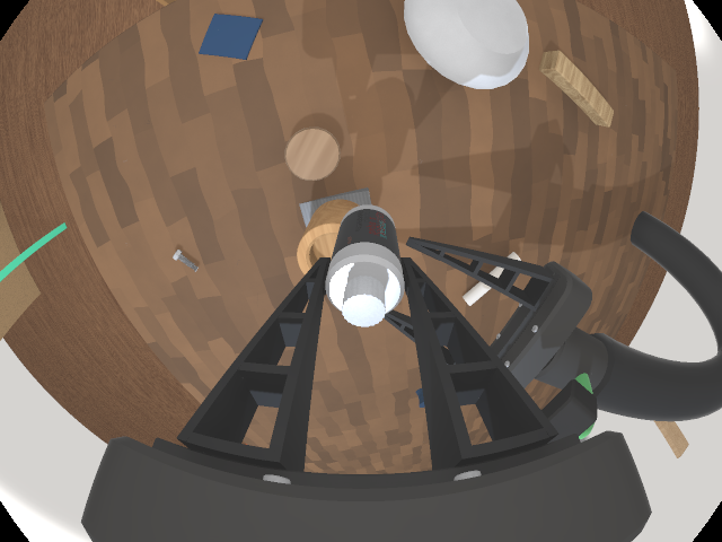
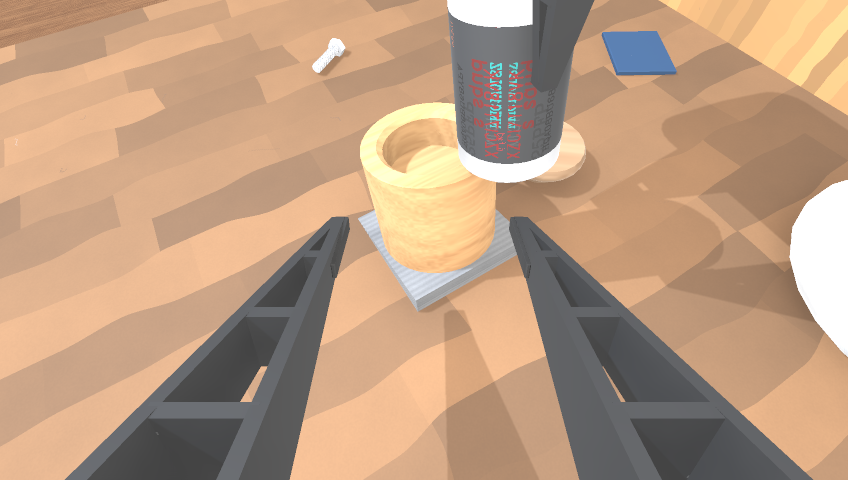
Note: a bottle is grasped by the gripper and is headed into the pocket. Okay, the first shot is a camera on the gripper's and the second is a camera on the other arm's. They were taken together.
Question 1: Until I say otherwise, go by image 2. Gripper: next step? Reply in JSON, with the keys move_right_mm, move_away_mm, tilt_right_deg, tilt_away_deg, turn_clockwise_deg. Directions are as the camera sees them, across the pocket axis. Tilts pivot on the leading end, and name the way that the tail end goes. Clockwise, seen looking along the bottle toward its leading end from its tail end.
{"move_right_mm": -28.4, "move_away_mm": 11.5, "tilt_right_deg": 1, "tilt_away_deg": -1, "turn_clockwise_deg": 0}
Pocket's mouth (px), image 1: (334, 259)
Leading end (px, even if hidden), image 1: (367, 229)
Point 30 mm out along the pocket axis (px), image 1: (329, 286)
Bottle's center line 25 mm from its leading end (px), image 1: (366, 248)
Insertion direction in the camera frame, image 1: [0.02, -0.55, 0.84]
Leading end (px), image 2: (507, 154)
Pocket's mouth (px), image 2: (427, 140)
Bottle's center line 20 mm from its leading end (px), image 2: (509, 102)
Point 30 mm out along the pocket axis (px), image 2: (418, 63)
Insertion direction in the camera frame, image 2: [0.11, 0.65, 0.75]
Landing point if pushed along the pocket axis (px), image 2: (507, 155)
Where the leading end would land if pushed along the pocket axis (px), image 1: (367, 229)
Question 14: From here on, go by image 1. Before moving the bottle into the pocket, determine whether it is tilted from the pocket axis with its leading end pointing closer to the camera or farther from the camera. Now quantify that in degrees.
0°
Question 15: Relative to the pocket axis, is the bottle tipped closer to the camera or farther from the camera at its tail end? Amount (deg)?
0°
